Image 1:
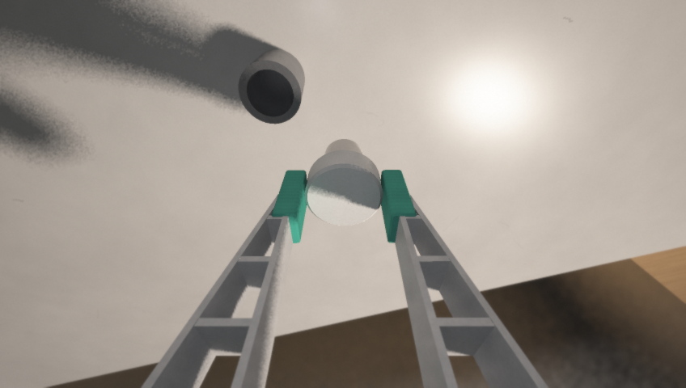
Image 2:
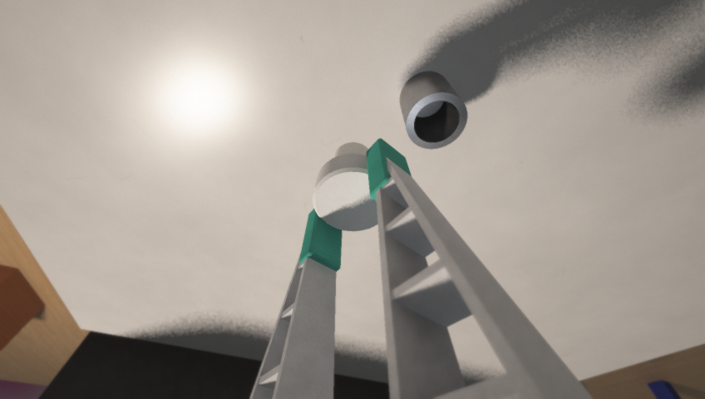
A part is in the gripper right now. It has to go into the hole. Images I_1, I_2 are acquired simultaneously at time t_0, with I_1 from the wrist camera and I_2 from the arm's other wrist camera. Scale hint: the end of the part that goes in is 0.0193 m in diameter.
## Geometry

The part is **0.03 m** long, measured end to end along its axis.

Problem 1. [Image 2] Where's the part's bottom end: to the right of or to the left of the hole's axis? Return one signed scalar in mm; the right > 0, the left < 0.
-37.8

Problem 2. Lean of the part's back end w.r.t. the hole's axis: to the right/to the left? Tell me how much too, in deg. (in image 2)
3° right

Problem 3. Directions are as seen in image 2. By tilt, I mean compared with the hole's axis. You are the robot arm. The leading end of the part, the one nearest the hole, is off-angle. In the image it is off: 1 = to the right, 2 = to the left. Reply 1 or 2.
2

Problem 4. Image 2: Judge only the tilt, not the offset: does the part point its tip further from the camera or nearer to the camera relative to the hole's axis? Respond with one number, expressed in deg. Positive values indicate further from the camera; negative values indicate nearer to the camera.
3

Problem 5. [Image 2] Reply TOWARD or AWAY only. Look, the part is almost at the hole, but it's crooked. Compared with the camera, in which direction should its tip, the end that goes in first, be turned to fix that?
TOWARD
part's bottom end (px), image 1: [343, 156]
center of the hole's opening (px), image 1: [270, 94]
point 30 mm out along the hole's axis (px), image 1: [256, 119]
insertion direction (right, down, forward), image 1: [-0.07, -0.59, 0.80]
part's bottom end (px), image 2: [352, 160]
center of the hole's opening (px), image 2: [436, 122]
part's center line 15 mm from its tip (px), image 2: [352, 179]
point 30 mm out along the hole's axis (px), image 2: [453, 158]
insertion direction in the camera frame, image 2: [0.04, -0.65, 0.76]
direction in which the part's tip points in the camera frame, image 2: [0.00, -0.60, 0.80]
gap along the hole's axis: 17.1 mm
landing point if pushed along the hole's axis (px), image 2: [354, 141]
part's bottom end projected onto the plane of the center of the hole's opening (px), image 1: [341, 140]

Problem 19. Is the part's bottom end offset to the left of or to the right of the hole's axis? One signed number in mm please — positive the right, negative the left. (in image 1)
34.1
